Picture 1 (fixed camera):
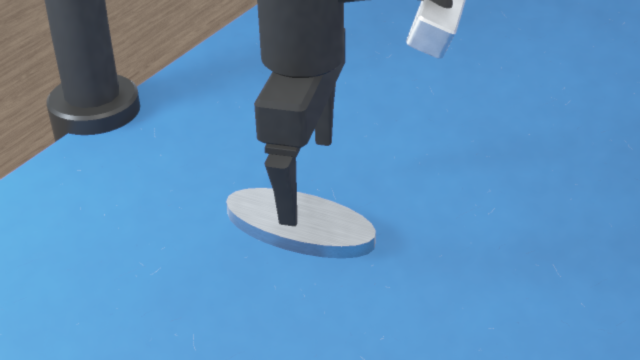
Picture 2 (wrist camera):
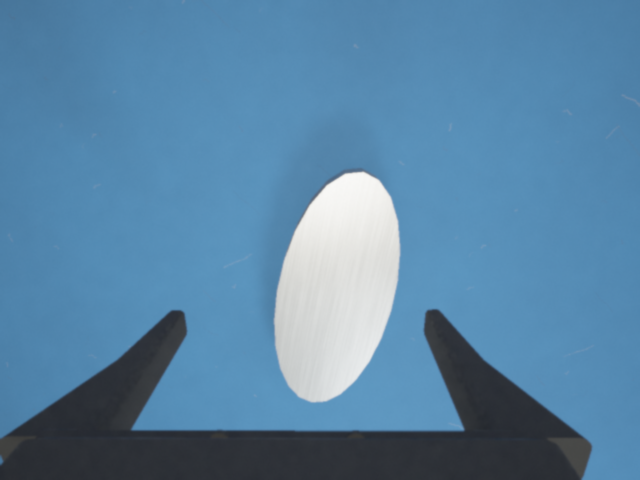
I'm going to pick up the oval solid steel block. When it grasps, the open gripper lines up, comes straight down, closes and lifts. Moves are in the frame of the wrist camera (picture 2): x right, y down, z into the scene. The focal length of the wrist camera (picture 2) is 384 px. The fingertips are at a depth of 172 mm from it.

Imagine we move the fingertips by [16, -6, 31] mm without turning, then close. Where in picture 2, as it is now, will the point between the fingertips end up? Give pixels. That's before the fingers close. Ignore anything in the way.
[337, 299]

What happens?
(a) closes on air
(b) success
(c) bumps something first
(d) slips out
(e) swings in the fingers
b
